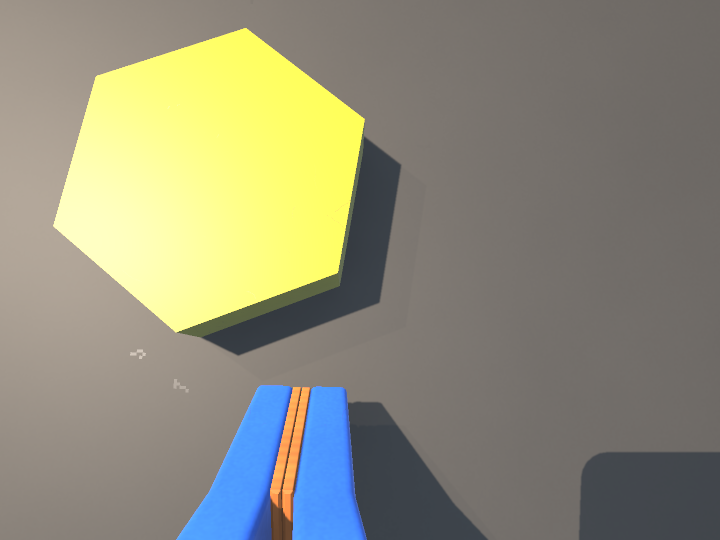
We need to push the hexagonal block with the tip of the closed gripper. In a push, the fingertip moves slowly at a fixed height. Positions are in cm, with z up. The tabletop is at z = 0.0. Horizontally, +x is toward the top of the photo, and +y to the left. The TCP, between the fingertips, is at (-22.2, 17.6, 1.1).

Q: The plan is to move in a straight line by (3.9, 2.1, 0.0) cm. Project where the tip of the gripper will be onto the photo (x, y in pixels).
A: (210, 243)

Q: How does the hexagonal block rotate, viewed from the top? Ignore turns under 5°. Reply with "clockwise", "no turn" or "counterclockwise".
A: clockwise
